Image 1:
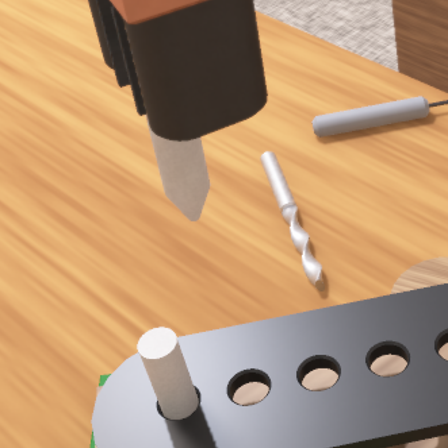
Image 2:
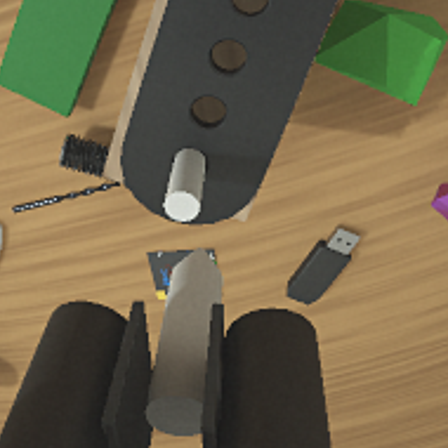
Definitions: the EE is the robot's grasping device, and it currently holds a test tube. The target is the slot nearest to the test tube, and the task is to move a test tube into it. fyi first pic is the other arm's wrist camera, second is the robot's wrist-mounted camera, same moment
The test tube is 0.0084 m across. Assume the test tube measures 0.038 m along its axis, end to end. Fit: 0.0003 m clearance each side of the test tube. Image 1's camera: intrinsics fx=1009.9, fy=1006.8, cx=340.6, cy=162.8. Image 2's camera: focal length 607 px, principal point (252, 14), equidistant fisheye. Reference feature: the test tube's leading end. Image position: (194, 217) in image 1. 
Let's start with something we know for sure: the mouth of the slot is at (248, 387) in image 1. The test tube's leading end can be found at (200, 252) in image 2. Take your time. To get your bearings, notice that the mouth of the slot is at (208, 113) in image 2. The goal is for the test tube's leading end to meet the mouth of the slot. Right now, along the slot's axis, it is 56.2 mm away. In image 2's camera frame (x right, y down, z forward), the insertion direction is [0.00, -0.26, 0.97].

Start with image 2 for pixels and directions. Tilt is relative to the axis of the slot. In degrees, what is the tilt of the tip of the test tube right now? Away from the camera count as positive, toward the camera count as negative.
+3°
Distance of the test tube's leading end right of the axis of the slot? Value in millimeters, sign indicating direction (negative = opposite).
2.3
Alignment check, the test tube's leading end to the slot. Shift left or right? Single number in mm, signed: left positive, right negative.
2.3
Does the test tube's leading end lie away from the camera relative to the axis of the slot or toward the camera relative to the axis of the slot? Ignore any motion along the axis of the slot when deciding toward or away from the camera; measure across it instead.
away
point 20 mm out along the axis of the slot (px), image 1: (232, 330)
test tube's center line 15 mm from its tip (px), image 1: (180, 155)
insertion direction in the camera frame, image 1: [0.12, 0.75, 0.65]
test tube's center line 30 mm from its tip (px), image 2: (184, 375)
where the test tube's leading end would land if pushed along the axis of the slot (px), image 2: (216, 118)
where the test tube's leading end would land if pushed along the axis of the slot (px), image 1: (247, 396)
